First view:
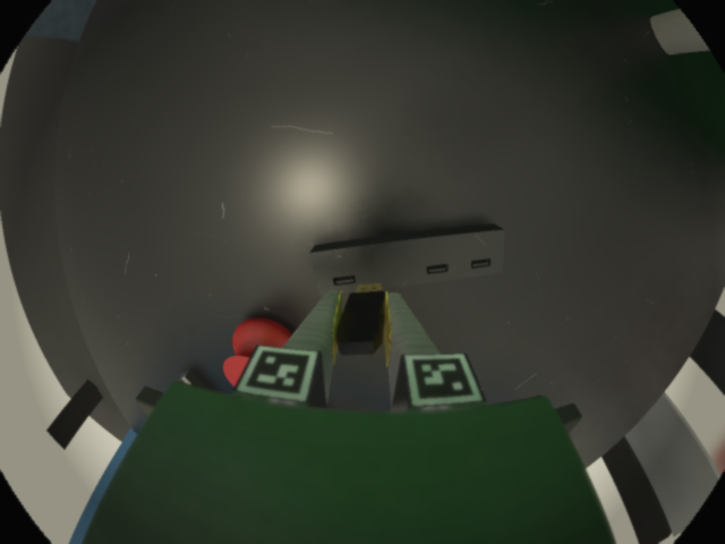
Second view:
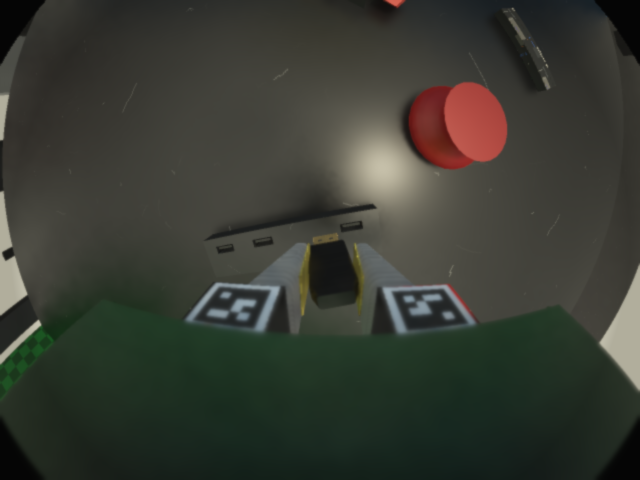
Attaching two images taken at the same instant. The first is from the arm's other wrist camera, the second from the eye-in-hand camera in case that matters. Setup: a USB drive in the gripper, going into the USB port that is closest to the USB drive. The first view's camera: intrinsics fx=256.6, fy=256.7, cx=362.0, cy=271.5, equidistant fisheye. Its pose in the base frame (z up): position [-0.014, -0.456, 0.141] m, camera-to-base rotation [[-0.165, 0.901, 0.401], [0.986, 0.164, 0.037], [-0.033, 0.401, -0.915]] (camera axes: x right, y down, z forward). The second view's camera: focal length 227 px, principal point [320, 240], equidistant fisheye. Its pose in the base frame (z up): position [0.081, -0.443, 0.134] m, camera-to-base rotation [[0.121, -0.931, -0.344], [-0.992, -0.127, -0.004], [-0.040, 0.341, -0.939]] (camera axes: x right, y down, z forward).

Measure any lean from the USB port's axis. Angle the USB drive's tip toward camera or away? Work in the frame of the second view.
away
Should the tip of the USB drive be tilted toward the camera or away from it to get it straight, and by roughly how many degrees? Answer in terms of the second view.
Away from the camera, 4°
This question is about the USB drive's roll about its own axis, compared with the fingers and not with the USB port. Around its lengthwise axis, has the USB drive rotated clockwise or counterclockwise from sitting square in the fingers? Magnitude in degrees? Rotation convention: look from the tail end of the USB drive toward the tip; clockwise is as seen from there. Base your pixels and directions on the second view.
counterclockwise, 9°
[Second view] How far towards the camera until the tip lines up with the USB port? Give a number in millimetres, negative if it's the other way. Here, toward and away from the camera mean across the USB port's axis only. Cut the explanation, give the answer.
0.8
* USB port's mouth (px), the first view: [344, 280]
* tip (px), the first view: [370, 287]
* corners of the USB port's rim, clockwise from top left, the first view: [332, 277], [354, 275], [356, 283], [334, 285]
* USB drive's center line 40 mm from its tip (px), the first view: [359, 333]
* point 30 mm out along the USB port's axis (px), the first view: [337, 309]
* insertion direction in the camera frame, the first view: [0.03, -0.40, 0.92]
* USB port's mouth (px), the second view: [351, 226]
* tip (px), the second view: [325, 239]
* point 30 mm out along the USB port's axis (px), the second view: [357, 246]
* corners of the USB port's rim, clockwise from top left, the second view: [339, 224], [362, 220], [363, 228], [341, 232]
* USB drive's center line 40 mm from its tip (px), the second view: [333, 283]
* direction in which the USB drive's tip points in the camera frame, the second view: [-0.05, -0.39, 0.92]
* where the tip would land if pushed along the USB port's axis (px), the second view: [325, 231]
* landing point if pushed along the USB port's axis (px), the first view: [370, 277]
